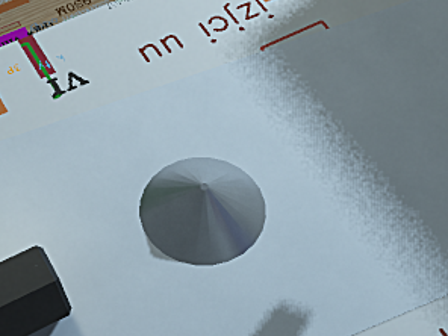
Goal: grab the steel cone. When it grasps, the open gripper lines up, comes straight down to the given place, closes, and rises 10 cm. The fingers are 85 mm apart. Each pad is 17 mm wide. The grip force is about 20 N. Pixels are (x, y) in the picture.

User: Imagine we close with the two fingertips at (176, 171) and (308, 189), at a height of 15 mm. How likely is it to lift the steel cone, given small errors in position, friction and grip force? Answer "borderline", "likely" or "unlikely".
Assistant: unlikely
